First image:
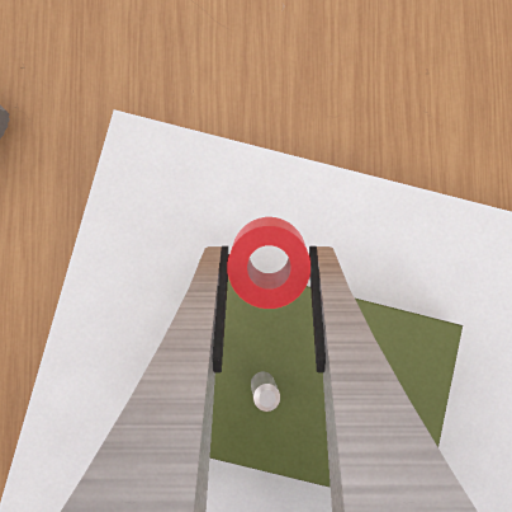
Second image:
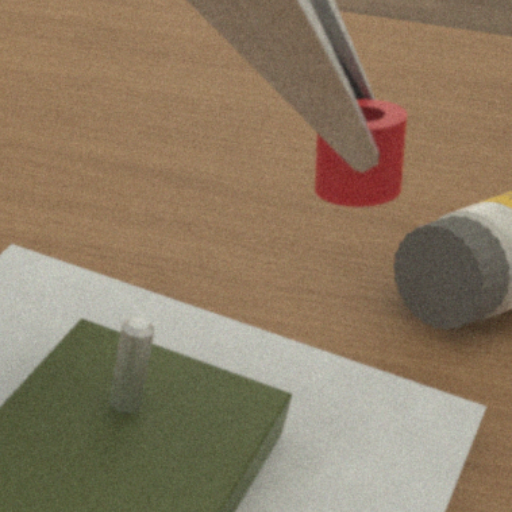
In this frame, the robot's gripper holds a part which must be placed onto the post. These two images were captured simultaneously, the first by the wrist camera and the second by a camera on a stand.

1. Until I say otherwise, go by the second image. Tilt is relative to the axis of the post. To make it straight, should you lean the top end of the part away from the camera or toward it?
toward
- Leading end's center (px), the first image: (269, 253)
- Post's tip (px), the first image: (267, 398)
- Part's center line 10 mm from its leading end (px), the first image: (269, 261)
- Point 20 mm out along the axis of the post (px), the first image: (271, 413)
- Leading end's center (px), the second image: (357, 190)
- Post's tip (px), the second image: (138, 322)
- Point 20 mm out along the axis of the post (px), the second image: (150, 251)
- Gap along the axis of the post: 0.0429 m
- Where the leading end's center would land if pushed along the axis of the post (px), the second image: (313, 352)
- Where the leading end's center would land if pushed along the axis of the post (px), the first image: (260, 256)
